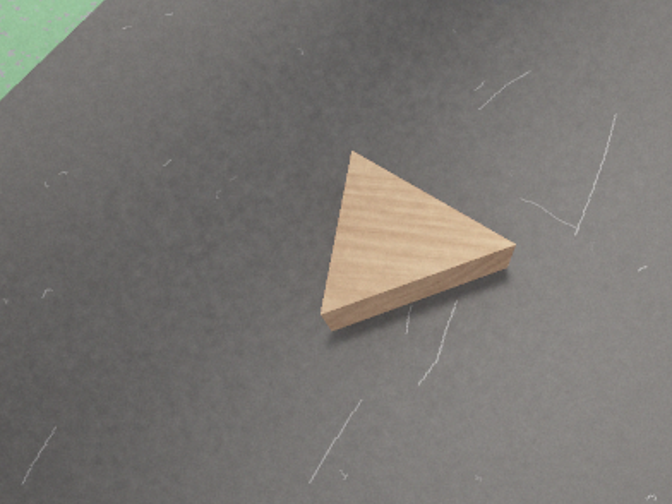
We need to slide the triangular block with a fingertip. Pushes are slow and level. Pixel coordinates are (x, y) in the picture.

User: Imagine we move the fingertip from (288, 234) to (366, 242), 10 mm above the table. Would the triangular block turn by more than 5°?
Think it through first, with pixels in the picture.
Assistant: In the picture, it goes mostly right.
The center of mass is at (397, 245).
The push's line passes through the center of mass.
Pushing right, through the center of mass, slides it with almost no turn.
Answer: No.
